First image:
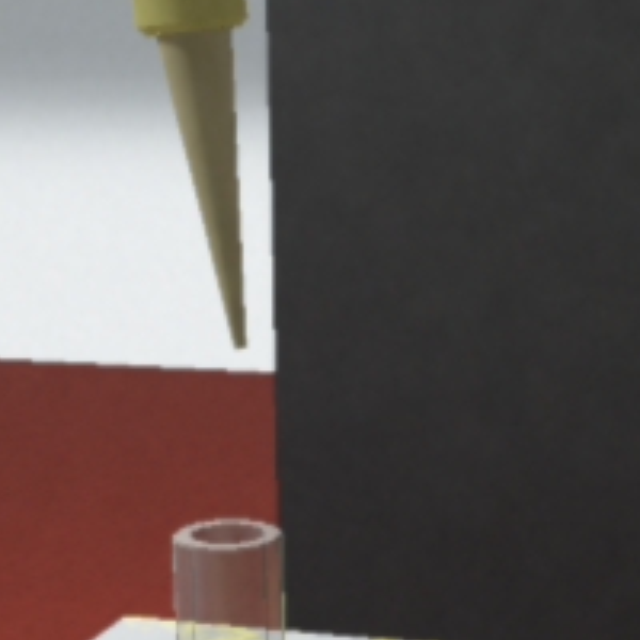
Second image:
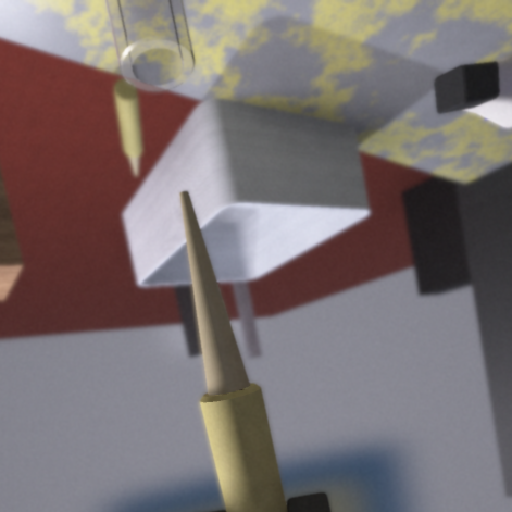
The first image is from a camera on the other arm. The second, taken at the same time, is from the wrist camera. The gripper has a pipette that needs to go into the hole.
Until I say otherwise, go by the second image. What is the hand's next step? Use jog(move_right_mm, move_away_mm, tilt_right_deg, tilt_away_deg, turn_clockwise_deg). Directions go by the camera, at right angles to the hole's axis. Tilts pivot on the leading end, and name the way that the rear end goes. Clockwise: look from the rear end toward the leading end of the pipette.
jog(0.2, 2.5, -1, -7, 0)
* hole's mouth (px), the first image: [227, 533]
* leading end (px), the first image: [240, 348]
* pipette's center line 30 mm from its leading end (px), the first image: [205, 114]
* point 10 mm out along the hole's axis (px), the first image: [225, 462]
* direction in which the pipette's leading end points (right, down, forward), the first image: [0.10, 0.94, 0.32]
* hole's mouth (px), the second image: [158, 67]
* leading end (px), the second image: [183, 192]
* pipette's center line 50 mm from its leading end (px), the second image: [239, 433]
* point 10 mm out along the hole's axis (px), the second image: [169, 120]
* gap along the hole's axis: 25.2 mm
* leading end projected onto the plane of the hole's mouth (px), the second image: [155, 58]
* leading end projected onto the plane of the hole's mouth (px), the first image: [245, 531]

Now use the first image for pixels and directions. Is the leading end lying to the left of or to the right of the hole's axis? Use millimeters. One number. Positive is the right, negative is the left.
2.4

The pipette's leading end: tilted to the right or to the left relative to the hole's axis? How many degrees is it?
right, 7°

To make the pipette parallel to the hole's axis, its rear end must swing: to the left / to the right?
right

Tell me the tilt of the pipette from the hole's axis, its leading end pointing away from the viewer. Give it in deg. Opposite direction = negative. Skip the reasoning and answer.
3

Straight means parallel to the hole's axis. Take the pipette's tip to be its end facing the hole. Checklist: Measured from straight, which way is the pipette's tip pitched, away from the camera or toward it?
The tip is pitched 3° away from the camera.
